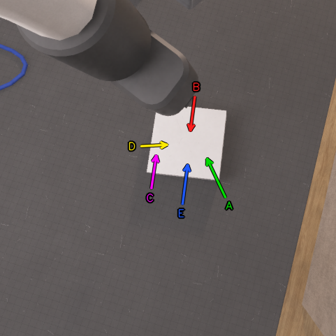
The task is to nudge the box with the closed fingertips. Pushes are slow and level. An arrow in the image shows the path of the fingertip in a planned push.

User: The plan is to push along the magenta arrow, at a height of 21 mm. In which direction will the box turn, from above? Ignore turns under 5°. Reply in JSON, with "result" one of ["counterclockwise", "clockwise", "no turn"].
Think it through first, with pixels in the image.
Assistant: The push goes from (151, 188) to (156, 155).
In the image, it goes mostly up.
The center of mass is at (188, 143).
The push's line passes left of the center of mass.
Pushing up, left of the center of mass, turns it clockwise.
Answer: {"result": "clockwise"}
